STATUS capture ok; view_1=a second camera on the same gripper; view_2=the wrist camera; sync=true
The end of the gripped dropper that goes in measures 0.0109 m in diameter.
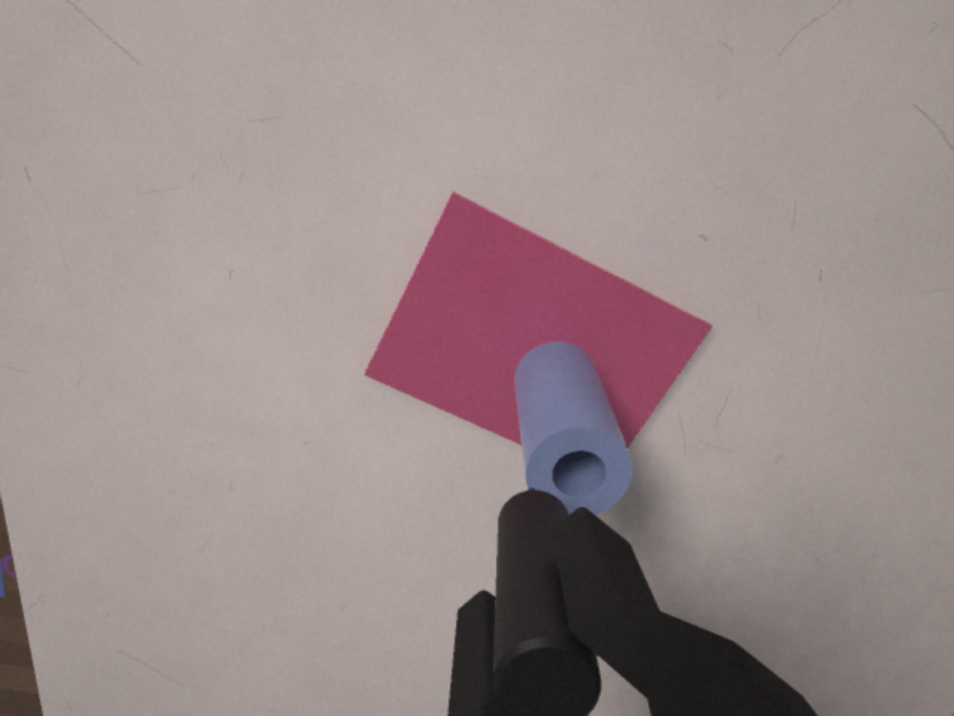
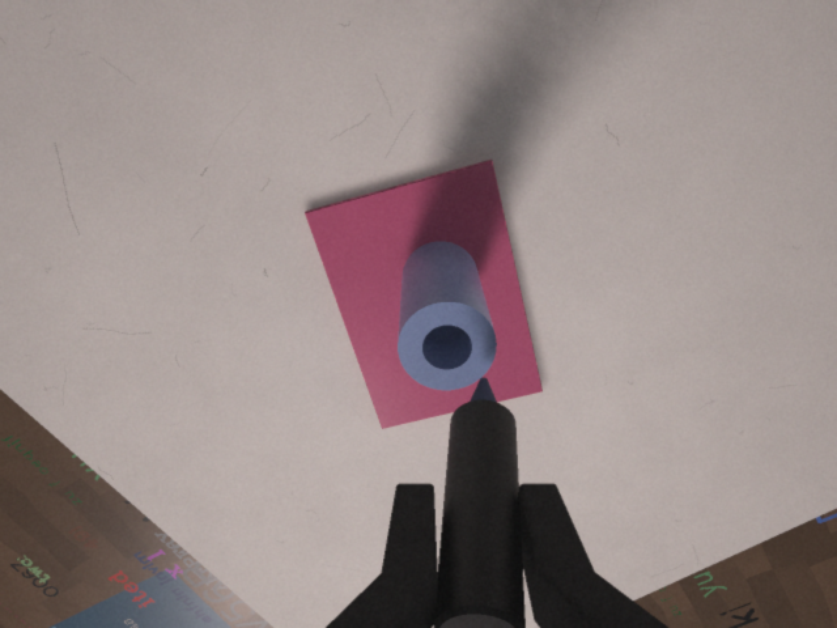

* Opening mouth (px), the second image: (447, 347)
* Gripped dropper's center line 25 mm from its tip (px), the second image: (482, 444)
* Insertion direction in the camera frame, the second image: [0.00, -0.41, 0.91]
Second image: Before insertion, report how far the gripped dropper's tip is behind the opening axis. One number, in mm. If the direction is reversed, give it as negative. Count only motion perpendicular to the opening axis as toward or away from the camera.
9.4
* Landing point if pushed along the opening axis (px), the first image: (530, 481)
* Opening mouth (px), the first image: (579, 473)
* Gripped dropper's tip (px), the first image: (531, 491)
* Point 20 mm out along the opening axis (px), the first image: (590, 521)
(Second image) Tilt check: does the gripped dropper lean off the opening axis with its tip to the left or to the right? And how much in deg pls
7° right
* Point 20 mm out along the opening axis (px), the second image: (450, 383)
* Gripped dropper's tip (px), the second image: (483, 380)
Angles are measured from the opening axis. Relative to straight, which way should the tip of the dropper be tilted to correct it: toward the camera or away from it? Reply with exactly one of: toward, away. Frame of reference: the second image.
away
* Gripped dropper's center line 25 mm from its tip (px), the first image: (535, 538)
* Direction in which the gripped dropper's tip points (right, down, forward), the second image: [0.10, -0.55, 0.83]
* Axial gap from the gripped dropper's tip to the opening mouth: 4.6 mm
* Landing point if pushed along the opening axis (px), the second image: (482, 372)
